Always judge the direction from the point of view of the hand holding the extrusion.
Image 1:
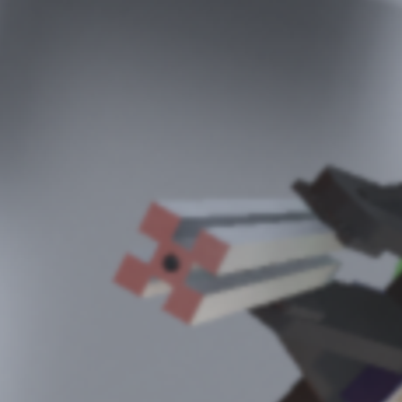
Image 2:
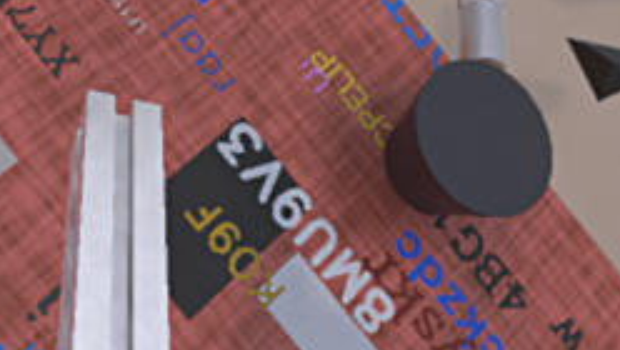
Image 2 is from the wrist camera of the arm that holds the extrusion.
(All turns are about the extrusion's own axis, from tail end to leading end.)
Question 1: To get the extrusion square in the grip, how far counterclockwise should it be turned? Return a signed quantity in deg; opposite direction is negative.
15

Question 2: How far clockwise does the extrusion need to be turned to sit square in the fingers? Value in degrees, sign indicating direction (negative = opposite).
-15
